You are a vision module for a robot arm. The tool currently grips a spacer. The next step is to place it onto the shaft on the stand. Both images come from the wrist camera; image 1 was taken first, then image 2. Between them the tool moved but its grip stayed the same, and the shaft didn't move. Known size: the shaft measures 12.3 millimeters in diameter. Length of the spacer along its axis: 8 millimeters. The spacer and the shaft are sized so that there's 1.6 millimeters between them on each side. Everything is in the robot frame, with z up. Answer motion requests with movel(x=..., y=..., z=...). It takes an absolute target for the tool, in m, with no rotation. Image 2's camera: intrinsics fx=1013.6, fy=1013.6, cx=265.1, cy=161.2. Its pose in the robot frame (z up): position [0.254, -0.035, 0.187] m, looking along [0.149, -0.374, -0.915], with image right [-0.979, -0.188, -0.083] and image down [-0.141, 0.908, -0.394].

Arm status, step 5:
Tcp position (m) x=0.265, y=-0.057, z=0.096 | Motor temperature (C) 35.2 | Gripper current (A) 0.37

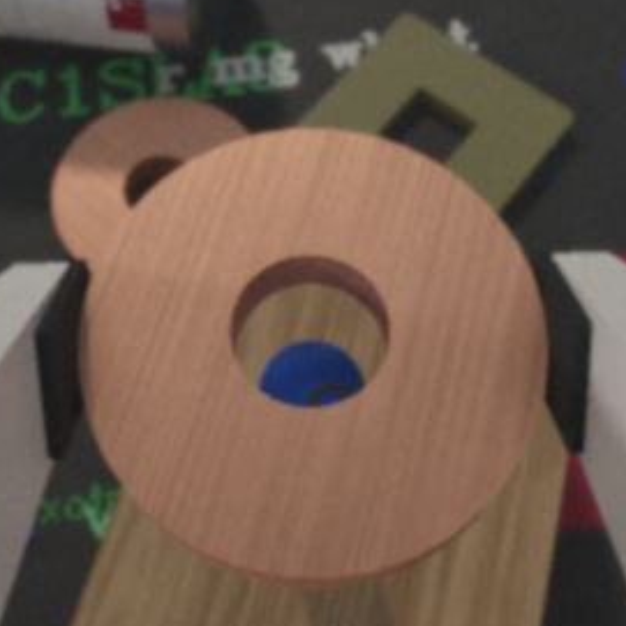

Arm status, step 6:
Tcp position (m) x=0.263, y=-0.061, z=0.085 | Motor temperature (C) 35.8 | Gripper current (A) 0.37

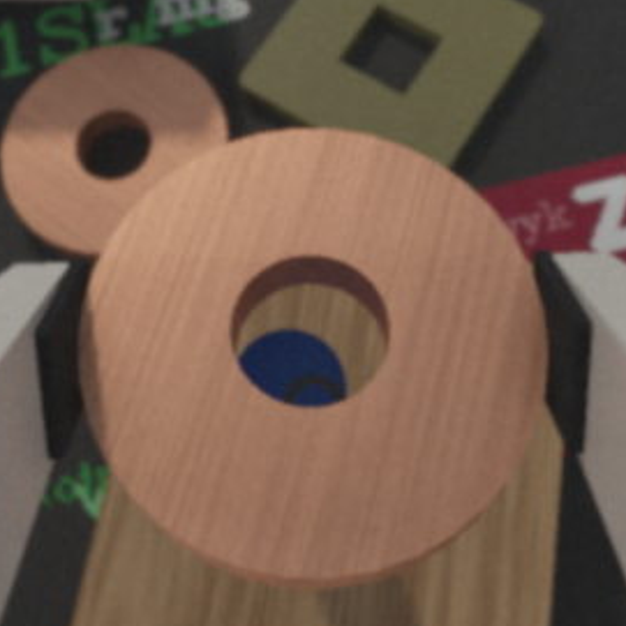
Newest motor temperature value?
35.8 C
